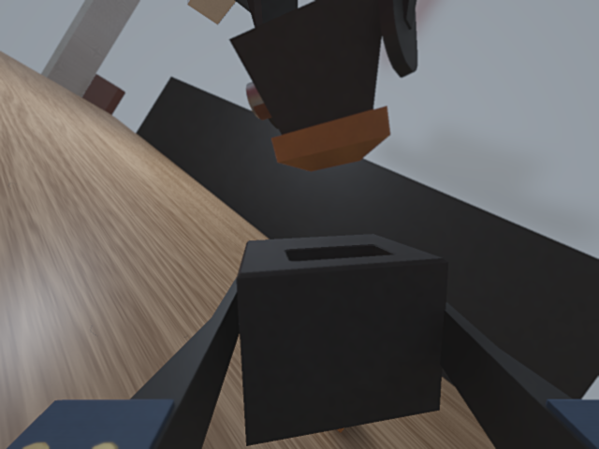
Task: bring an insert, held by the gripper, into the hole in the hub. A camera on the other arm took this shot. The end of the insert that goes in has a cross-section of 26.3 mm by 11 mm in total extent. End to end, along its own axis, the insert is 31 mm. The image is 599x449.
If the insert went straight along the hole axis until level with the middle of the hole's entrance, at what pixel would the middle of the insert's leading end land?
[336, 254]
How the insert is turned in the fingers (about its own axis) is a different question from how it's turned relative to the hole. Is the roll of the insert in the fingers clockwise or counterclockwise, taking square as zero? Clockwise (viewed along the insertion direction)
Counterclockwise
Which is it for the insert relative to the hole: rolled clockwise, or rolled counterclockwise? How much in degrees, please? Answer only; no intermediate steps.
25° clockwise
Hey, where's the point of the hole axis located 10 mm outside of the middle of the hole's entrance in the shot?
[337, 215]
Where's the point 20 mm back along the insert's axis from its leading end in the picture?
[318, 77]
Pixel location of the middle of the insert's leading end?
[335, 165]
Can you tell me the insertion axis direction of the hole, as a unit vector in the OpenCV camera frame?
[0.02, 0.99, 0.13]
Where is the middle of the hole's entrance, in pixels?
[337, 251]
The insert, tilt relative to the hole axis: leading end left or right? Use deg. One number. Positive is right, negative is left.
+11
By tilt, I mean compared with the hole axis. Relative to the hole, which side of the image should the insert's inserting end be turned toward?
Left
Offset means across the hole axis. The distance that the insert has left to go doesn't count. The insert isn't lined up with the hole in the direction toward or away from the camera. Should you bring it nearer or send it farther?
Farther
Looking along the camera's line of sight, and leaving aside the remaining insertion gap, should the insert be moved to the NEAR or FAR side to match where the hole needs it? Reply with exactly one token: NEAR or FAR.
FAR
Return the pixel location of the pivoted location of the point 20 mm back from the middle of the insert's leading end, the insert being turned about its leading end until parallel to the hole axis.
[335, 80]
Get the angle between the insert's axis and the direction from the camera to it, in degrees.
85
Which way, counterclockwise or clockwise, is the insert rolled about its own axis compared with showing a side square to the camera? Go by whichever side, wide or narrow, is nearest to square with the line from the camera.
Clockwise
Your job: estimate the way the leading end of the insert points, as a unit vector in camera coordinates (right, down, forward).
[0.24, 0.93, 0.29]
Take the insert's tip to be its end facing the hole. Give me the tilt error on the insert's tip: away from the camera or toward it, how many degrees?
Away from the camera, 12°
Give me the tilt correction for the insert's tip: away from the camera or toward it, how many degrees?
Toward the camera, 12°
